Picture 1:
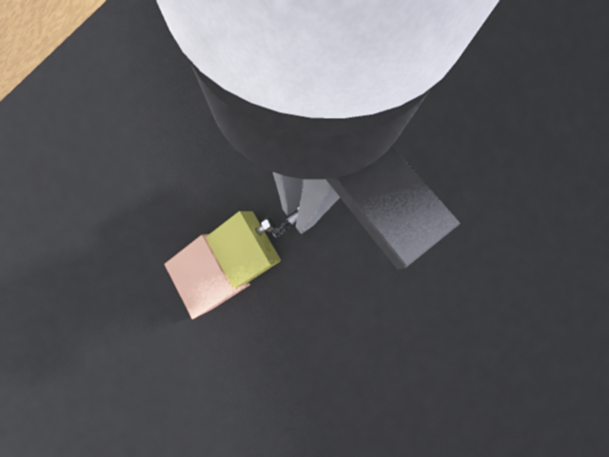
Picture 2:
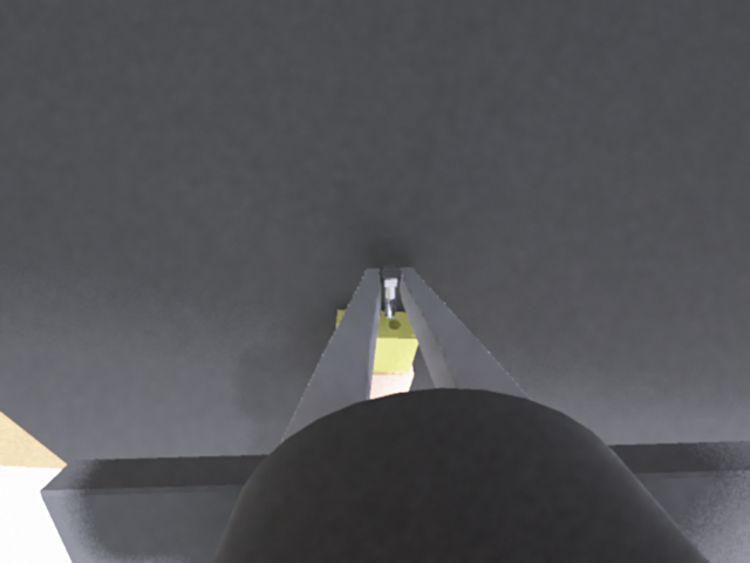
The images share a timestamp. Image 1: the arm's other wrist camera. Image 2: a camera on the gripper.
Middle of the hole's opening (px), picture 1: (267, 247)
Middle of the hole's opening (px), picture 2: (394, 324)
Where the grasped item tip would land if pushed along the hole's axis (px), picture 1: (263, 242)
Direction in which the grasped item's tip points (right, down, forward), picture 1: [-0.73, 0.61, 0.29]
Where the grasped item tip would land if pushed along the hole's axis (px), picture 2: (387, 327)
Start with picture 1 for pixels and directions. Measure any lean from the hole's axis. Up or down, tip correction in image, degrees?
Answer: Up 6°
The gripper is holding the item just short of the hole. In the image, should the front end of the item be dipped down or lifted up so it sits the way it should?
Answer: up
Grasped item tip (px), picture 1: (275, 234)
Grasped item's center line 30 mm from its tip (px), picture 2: (390, 275)
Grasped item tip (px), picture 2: (389, 314)
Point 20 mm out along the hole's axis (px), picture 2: (399, 301)
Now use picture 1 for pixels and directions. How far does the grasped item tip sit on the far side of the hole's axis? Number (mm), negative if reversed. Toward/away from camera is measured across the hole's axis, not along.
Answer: -2
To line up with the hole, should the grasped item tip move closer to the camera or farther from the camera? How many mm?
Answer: Farther, 2 mm
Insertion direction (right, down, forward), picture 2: [-0.09, 0.69, 0.72]
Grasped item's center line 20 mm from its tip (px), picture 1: (294, 217)
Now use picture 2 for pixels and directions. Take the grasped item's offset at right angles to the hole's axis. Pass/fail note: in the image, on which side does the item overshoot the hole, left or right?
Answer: Left
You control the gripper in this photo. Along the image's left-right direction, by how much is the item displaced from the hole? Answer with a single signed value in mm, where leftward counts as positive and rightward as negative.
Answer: +4 mm
